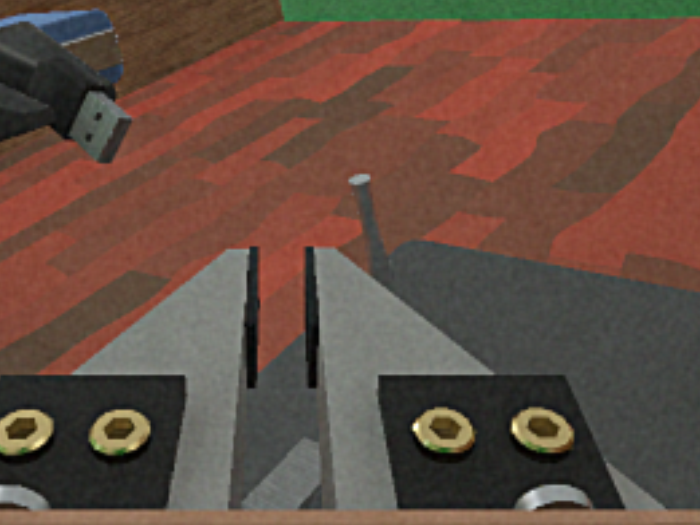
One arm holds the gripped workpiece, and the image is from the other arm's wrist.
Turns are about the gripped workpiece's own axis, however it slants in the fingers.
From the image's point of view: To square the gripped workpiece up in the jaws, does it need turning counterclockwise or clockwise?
Counterclockwise

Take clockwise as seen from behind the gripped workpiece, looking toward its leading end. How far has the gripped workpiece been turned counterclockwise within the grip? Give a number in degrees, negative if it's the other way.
29

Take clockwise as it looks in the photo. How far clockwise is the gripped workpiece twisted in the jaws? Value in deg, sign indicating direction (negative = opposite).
29

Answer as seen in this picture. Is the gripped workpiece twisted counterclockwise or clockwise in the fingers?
Clockwise
